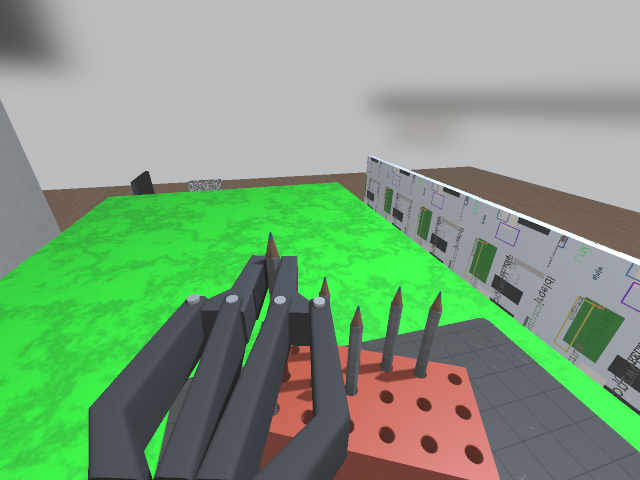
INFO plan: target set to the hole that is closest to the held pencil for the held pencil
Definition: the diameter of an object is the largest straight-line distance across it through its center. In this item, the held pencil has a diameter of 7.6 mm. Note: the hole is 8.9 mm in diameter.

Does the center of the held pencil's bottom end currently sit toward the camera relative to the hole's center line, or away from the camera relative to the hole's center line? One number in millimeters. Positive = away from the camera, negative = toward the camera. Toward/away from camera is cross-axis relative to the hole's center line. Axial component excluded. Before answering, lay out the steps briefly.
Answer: Bottom at (282, 372), hole at (284, 376)
Gap along the axis ≈ 7.2 mm
Pushed straight in, it lands at (283, 379)
Its miss has a component of 3.6 px toward the camera
Scale that way ≈ 1.28 px/mm
Offset = 3.6 / 1.28 = 2.8 mm
=> -2.8
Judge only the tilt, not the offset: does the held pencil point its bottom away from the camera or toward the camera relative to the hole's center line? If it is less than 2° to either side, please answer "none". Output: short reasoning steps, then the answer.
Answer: Bottom at (282, 372)
50 mm back along its center line: (278, 321)
If it were straight, that would be at (278, 316)
The difference has a component of 5.0 px toward the camera
At about 1.18 px/mm, that's 5.0 / 1.18 = 4.2 mm
Its upper end leans asin(4.2 / 50) = 5° that way, so its bottom points away from the camera
=> Away
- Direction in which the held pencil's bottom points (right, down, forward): [-0.02, 0.85, 0.52]
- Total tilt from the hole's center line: 5°
